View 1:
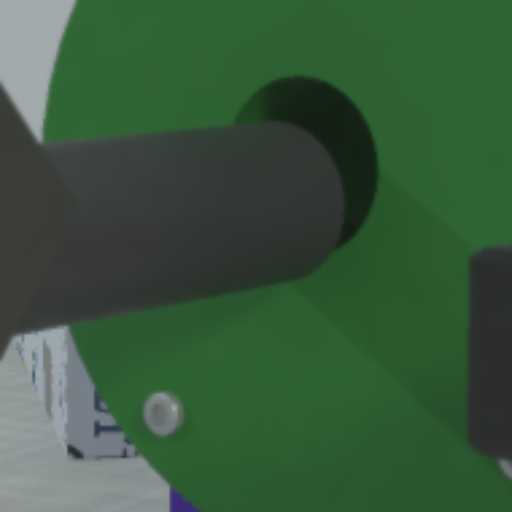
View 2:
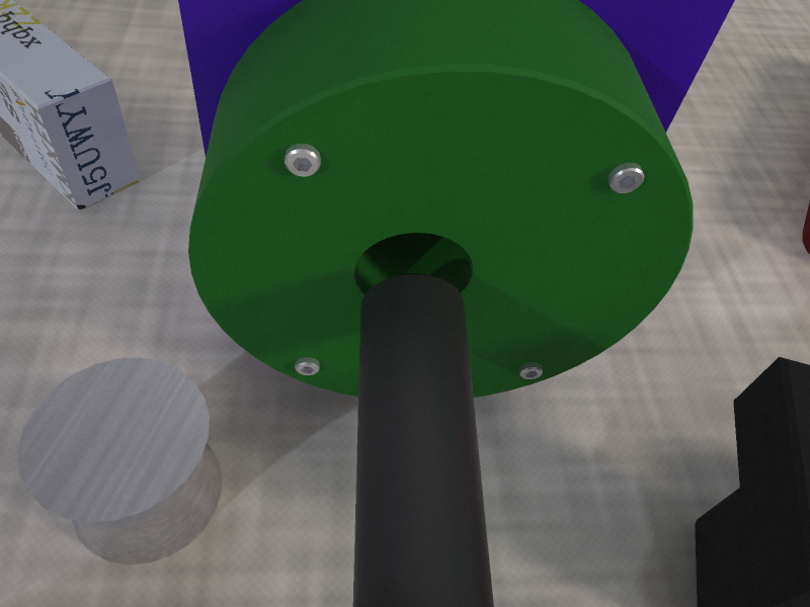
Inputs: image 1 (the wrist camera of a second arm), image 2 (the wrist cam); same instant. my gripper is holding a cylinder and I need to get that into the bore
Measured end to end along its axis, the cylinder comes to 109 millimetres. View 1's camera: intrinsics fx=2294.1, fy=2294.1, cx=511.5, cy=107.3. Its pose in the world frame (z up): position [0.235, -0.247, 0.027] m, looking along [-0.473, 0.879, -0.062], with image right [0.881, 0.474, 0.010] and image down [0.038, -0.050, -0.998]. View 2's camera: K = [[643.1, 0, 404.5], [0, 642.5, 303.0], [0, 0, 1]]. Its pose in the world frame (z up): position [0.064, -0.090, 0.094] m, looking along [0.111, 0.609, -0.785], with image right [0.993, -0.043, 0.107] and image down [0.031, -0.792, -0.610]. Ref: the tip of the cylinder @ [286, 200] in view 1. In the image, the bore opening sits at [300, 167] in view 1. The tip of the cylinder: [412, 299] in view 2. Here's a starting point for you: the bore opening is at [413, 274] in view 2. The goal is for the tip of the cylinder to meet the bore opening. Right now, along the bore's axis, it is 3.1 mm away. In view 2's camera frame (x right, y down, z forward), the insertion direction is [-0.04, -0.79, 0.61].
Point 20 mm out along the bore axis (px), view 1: [204, 179]
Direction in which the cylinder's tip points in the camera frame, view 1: [0.49, -0.05, 0.87]
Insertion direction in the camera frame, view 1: [0.47, -0.05, 0.88]
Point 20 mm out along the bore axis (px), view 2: [419, 363]
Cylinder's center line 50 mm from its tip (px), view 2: [422, 573]
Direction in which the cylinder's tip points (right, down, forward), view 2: [-0.02, -0.79, 0.61]
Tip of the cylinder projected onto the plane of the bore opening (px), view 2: [411, 286]
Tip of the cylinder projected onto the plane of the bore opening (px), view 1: [300, 198]
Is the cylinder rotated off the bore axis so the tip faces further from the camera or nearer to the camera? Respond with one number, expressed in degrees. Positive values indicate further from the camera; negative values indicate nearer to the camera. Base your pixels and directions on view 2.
0
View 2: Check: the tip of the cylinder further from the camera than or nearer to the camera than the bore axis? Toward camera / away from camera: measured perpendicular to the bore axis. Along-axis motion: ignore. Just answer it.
Further
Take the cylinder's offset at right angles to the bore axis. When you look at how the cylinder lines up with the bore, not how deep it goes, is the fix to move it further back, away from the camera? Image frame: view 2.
No
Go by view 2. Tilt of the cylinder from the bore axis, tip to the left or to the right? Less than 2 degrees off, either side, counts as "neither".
neither
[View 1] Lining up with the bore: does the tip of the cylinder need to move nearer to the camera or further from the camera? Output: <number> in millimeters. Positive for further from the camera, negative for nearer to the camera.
-1
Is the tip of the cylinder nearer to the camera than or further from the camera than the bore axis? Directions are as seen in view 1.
Further
